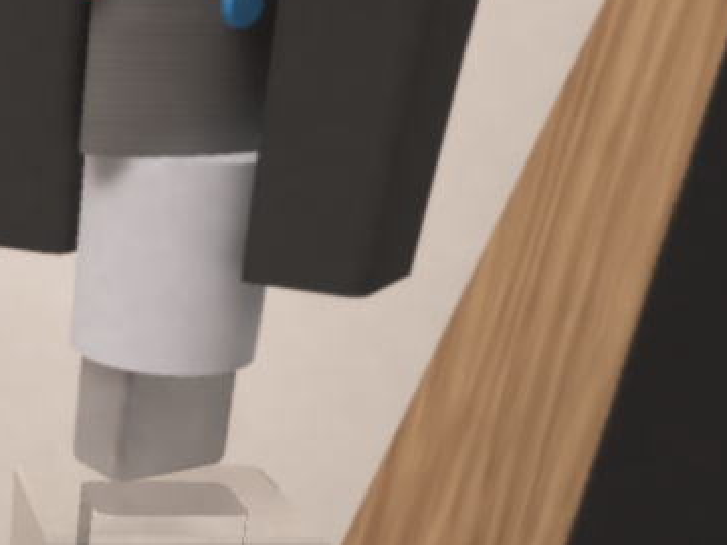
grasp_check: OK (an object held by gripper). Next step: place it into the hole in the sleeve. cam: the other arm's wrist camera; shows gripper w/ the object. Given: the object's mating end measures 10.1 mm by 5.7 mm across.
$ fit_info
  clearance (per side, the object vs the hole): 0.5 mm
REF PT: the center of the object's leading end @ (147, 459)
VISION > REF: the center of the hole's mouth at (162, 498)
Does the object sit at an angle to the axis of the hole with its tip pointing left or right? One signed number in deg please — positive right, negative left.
-1

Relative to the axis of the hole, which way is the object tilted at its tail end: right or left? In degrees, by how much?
right, 1°

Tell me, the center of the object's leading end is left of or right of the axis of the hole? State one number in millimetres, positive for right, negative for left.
-1

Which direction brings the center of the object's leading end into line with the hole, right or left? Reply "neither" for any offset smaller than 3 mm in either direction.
neither

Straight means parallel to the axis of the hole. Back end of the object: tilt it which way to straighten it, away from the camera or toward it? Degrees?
Away from the camera, 3°

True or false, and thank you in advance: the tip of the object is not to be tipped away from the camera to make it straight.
True

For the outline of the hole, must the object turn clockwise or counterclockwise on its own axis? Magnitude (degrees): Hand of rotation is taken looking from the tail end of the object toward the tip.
clockwise, 25°

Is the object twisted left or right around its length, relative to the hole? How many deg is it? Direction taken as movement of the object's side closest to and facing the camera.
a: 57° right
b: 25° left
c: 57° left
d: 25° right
d

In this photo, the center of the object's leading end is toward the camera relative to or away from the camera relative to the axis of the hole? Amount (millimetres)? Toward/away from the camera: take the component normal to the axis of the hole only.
0 mm

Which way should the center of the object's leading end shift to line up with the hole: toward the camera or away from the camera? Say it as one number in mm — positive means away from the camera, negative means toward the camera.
0

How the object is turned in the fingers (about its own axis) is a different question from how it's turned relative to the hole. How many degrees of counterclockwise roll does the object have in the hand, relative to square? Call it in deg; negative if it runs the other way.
-25
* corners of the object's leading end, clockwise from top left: (71, 457), (174, 437), (224, 462), (117, 484)
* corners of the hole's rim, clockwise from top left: (77, 481), (223, 482), (253, 515), (96, 515)
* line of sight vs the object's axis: 69°
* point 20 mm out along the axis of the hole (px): (193, 221)
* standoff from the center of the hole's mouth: 3 mm
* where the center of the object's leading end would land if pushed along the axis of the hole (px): (143, 498)
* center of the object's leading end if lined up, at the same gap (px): (166, 459)
